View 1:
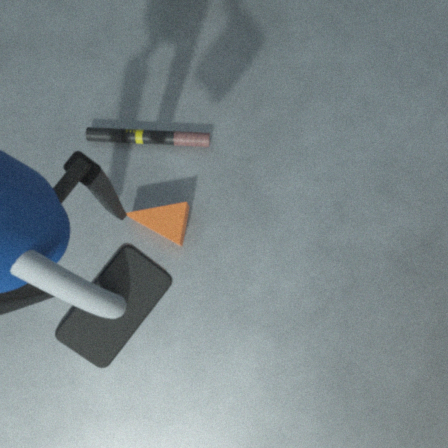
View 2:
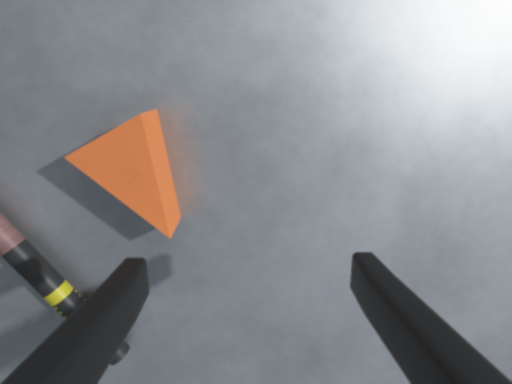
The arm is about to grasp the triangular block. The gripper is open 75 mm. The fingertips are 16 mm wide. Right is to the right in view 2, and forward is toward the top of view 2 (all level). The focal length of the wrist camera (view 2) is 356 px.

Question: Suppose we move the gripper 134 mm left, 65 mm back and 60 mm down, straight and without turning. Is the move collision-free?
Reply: Yes
